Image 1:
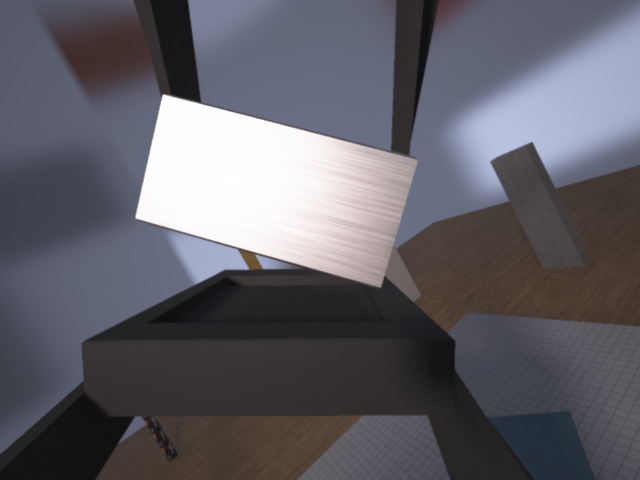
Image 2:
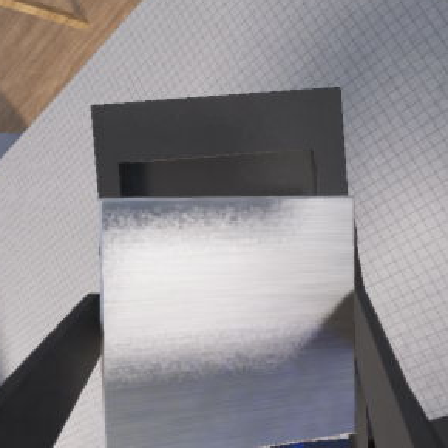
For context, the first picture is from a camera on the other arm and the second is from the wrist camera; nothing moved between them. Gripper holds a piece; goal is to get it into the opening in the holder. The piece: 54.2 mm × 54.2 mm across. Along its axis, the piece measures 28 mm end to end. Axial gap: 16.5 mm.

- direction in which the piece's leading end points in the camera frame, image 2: [-0.27, -0.01, 0.96]
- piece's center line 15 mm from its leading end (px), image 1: (293, 196)

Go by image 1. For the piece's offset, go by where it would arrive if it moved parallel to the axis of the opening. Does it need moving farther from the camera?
Yes.
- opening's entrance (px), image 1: (286, 291)
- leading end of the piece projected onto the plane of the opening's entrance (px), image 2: (225, 284)
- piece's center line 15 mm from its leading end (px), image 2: (228, 311)
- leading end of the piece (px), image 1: (281, 245)

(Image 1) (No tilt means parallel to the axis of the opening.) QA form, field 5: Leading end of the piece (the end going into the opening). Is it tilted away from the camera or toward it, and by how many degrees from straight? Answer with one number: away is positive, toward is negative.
2.4°

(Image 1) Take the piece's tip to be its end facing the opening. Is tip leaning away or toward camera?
away
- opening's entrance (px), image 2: (224, 253)
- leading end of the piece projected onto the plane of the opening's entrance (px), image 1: (282, 299)
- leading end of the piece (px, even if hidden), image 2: (218, 297)
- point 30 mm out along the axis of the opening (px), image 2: (208, 271)

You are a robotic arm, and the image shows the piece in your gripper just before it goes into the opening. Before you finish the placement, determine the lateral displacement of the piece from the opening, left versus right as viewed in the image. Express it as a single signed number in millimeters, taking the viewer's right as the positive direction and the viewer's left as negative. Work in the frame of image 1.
-1 mm

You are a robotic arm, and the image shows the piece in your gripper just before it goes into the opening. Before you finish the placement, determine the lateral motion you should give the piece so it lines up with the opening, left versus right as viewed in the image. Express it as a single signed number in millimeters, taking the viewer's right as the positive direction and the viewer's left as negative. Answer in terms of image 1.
+1 mm

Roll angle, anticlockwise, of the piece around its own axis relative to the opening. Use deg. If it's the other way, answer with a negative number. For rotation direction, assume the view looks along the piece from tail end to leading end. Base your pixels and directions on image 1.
-3.8
